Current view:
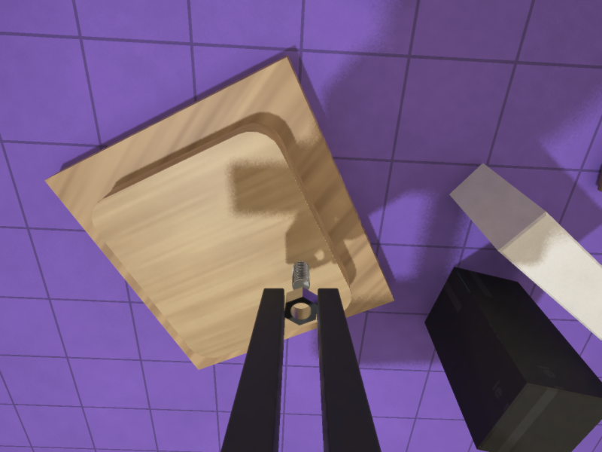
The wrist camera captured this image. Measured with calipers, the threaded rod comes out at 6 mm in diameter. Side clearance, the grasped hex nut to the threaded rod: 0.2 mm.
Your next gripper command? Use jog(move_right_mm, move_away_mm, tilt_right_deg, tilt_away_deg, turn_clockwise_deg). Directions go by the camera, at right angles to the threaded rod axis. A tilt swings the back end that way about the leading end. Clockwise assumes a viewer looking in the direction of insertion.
jog(0.0, 0.0, 0, 0, 0)
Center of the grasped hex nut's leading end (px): (301,300)
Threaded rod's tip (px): (301,286)
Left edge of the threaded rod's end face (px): (292,286)
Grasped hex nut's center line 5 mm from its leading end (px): (300,311)
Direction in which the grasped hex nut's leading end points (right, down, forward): [0.00, -0.46, 0.89]
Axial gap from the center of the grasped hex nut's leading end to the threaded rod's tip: 7.4 mm
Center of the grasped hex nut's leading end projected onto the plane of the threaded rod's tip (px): (301,286)
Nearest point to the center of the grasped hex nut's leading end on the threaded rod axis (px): (301,300)
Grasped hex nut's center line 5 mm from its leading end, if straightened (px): (301,311)
